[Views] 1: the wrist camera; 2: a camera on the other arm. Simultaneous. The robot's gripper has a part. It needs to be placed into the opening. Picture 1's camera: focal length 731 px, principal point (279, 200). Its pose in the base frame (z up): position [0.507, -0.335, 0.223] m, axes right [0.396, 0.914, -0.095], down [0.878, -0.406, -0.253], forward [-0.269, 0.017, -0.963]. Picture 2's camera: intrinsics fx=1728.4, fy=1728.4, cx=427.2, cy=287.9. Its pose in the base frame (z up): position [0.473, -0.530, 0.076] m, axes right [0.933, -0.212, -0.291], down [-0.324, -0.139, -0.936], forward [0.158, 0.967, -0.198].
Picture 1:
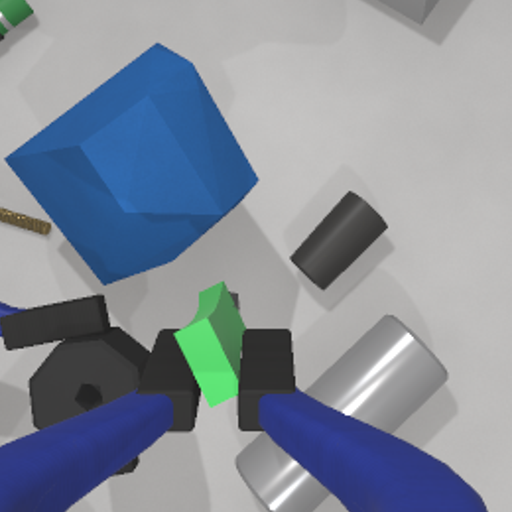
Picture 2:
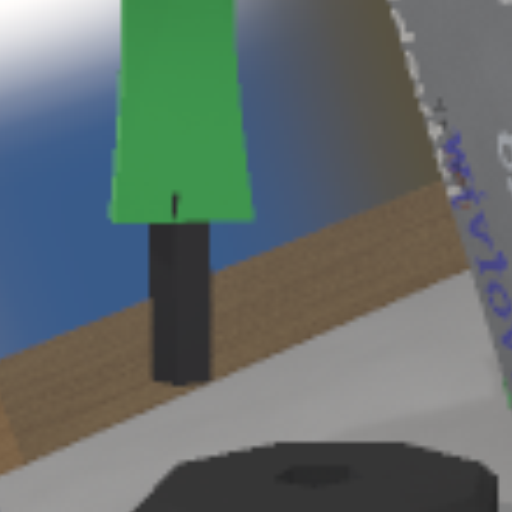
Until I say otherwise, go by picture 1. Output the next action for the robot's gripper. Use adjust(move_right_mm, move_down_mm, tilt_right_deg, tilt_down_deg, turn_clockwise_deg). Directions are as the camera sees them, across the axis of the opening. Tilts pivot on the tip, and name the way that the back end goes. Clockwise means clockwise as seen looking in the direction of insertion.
adjust(-35.1, 23.8, 0, -2, -3)
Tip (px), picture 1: (228, 302)
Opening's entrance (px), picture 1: (89, 396)
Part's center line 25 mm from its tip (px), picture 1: (222, 320)
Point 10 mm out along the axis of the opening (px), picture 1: (79, 407)
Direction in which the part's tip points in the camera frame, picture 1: [-0.02, -0.02, 1.00]
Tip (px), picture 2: (184, 379)
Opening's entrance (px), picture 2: (318, 475)
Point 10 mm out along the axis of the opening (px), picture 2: (313, 352)
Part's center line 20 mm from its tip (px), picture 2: (180, 185)
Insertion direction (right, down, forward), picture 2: [0.02, 0.99, 0.15]
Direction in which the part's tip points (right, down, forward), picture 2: [0.00, 0.99, 0.15]
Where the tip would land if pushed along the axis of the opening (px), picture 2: (184, 382)
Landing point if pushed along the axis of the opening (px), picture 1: (228, 301)
